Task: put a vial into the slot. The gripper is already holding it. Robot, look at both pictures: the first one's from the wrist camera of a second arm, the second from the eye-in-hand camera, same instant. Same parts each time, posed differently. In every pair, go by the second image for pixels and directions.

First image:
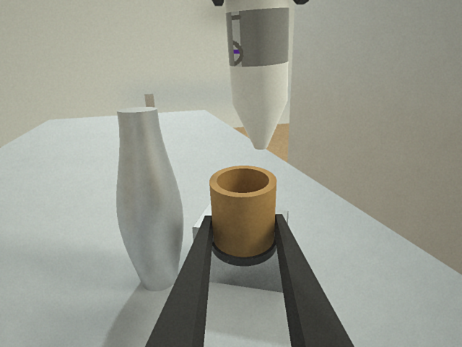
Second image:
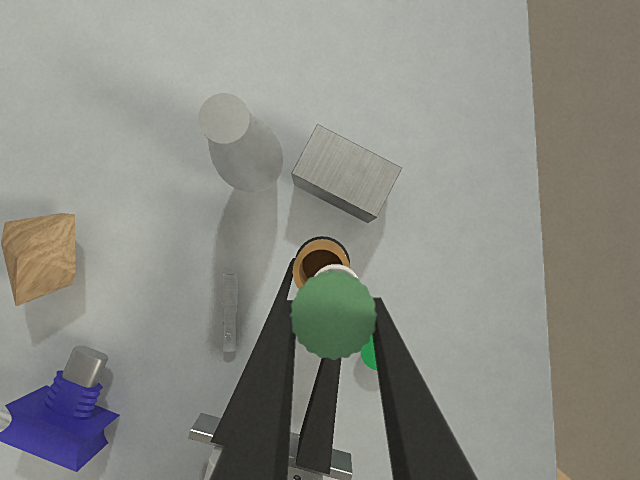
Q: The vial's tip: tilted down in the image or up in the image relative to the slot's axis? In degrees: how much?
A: down, 1°
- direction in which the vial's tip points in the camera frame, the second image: [0.06, -0.06, 1.00]

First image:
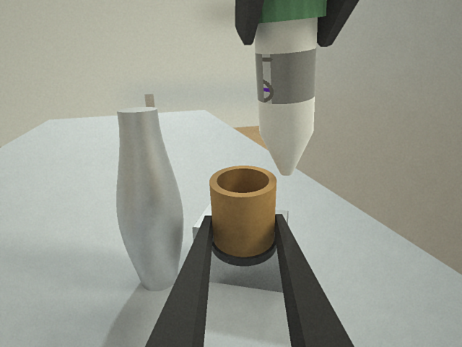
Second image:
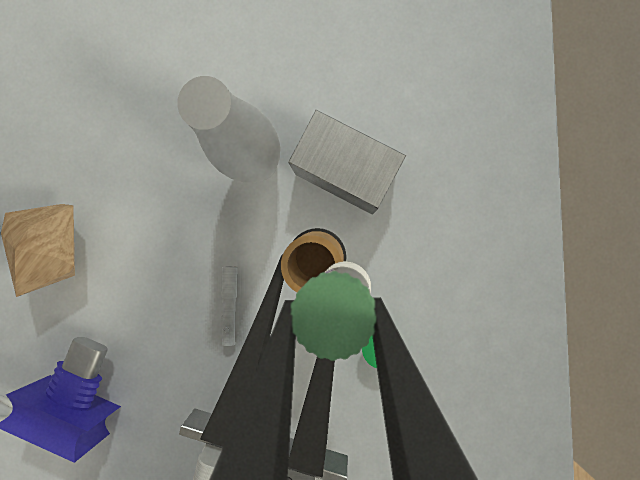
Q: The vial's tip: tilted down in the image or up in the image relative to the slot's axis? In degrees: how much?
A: 0°
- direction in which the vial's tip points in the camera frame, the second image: [0.15, -0.09, 0.98]

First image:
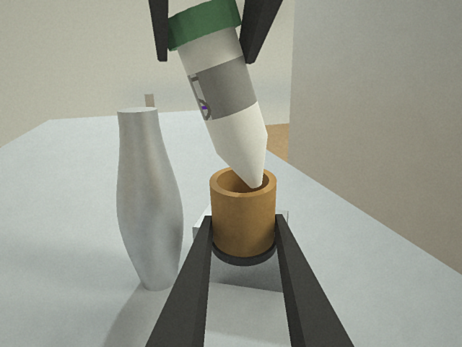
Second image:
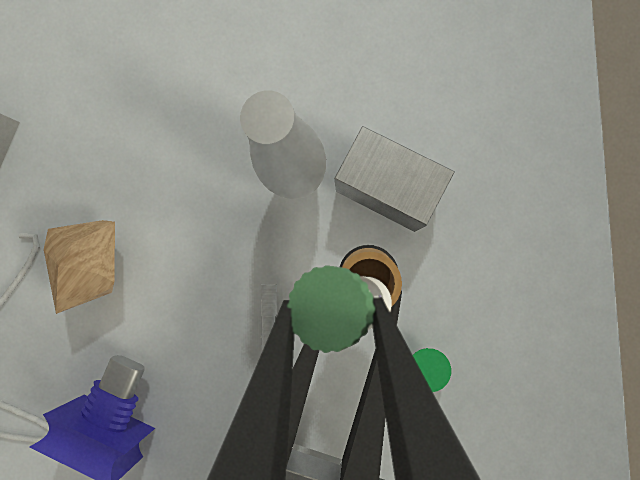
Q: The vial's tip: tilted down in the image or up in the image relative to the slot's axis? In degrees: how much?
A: down, 8°
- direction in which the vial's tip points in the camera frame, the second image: [0.36, 0.10, 0.93]

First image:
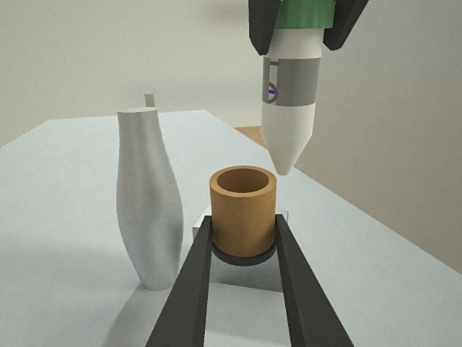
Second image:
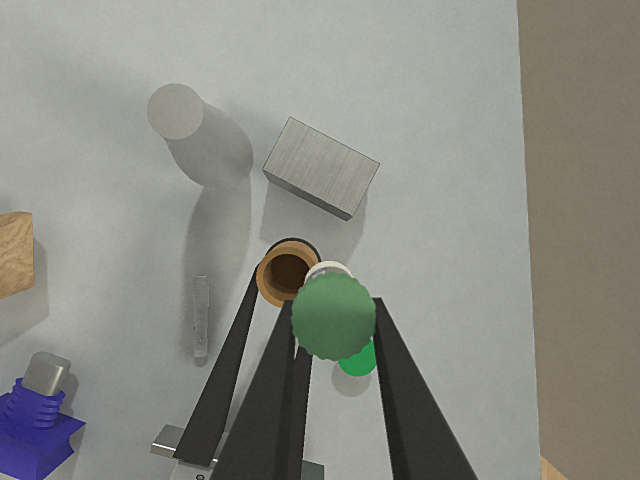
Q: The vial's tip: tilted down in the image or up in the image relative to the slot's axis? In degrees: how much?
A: up, 1°
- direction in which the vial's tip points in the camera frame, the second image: [-0.01, -0.10, 0.99]

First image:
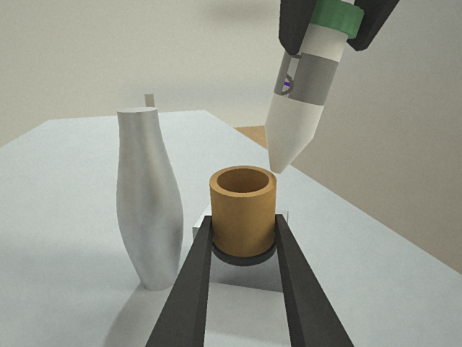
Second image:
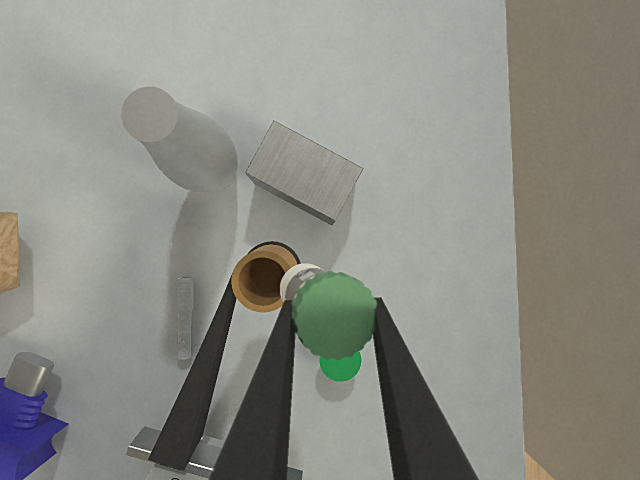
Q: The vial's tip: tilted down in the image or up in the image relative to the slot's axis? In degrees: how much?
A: 0°
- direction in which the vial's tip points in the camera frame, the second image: [-0.25, -0.07, 0.97]
